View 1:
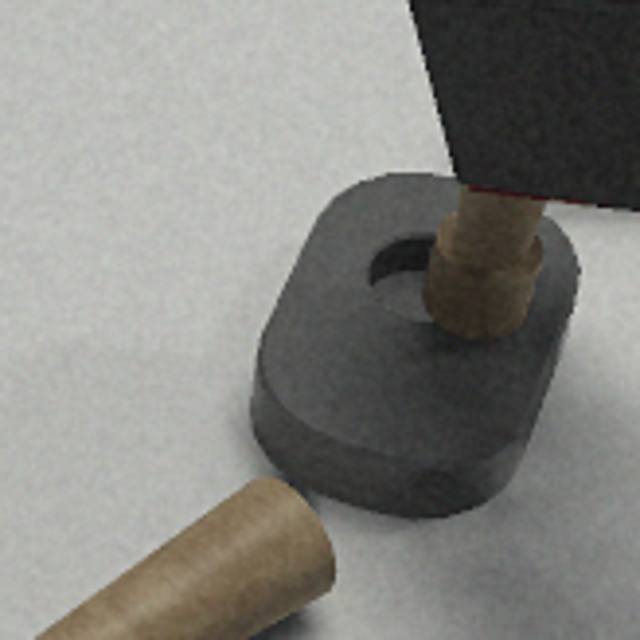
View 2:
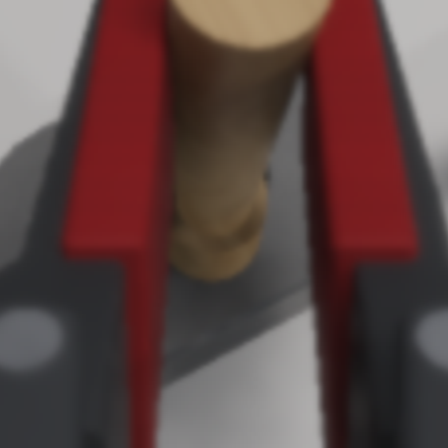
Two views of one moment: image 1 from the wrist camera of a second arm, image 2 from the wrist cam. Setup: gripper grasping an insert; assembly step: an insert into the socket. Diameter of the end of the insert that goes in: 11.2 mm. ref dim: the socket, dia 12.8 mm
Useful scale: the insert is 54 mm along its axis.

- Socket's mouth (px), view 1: [428, 276]
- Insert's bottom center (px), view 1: [473, 304]
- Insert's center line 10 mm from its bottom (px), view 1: [493, 232]
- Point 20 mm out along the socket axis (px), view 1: [456, 134]
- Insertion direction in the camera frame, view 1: [-0.02, 0.64, 0.77]
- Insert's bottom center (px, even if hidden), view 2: [209, 228]
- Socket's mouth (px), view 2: [209, 174]
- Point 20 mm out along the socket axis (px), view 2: [205, 92]
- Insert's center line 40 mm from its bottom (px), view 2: [237, 52]
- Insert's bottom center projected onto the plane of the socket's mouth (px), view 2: [209, 230]
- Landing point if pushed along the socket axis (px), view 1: [472, 308]
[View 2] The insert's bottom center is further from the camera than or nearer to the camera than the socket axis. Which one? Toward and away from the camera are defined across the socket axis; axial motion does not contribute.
Nearer
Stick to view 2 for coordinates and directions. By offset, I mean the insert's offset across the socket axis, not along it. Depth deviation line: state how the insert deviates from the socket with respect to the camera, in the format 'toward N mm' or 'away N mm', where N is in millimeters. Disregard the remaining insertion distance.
toward 6.2 mm
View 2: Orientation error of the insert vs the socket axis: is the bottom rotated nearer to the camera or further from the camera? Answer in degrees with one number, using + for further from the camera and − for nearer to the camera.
0
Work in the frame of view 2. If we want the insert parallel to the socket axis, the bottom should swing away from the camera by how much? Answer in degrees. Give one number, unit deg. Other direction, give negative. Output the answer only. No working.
0
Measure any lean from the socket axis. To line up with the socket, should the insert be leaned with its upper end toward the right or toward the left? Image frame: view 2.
Its upper end should be leaned toward the left.
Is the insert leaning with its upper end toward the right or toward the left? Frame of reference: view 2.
Its upper end is leaning toward the right.
